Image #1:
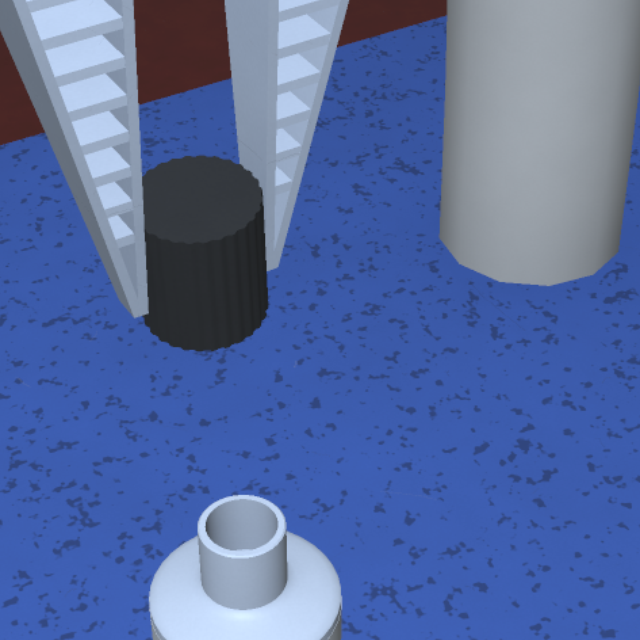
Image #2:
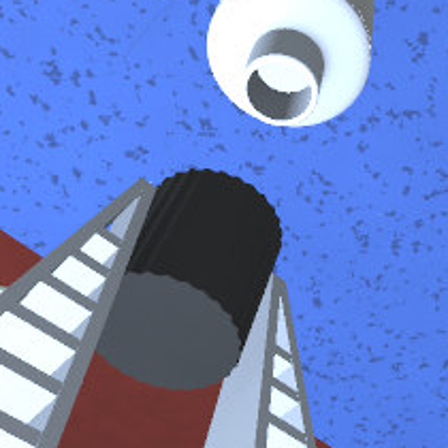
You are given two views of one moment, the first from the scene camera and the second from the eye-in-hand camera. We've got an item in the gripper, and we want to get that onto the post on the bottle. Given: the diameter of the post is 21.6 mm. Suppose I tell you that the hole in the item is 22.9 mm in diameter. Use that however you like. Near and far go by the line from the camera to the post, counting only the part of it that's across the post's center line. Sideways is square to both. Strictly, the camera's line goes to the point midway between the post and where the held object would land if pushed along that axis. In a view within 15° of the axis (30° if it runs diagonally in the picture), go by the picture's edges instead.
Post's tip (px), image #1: x=241, y=524
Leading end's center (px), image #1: x=205, y=306
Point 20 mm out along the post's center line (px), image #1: x=238, y=464
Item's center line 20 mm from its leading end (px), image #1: x=198, y=236
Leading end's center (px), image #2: x=215, y=226
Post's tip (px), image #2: x=279, y=91
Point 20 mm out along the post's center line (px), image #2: x=269, y=127
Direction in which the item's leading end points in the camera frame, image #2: [0.10, -0.58, 0.81]
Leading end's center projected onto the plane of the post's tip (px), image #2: x=263, y=76
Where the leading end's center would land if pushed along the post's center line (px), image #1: x=219, y=532
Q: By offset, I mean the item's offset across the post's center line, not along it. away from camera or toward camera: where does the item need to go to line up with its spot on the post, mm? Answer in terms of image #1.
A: away from camera, 2.3 mm
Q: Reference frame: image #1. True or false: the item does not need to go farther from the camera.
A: False
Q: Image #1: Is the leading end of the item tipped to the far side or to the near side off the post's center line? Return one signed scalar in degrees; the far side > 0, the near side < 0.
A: 6
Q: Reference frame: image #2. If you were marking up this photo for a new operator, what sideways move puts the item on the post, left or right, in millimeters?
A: Right, 5.2 mm
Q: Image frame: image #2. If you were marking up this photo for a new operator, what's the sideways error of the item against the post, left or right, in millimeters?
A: Left, 5.2 mm
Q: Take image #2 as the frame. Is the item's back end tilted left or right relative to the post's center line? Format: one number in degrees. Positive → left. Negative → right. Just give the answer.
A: 6
